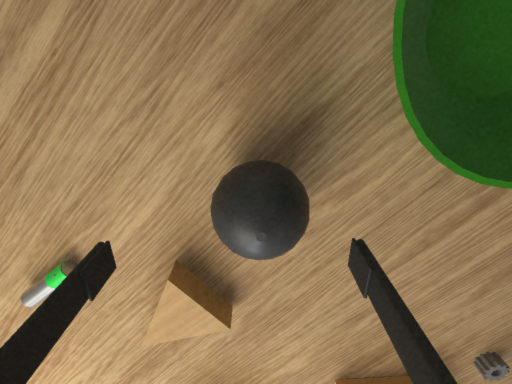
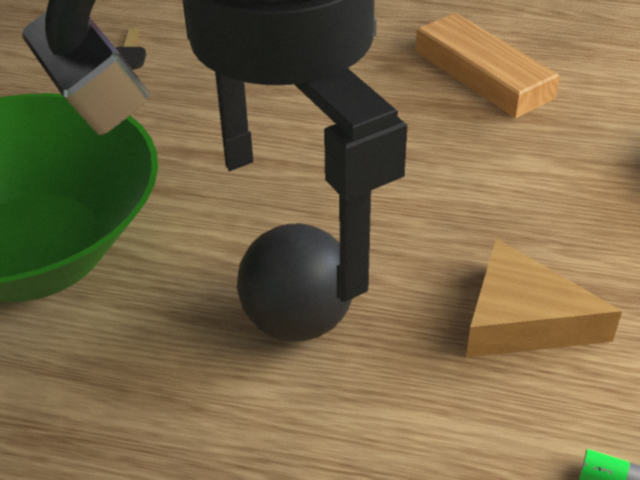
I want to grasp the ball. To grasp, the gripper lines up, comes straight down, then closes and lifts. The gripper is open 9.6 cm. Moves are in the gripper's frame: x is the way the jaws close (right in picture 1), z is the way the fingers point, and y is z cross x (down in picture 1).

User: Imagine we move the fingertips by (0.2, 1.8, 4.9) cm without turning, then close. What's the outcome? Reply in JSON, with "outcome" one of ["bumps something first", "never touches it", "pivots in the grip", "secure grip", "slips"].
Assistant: {"outcome": "secure grip"}

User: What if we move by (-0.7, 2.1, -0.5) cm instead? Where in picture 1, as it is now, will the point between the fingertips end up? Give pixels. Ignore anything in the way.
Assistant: (216, 301)

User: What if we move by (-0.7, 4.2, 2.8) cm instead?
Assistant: (227, 283)
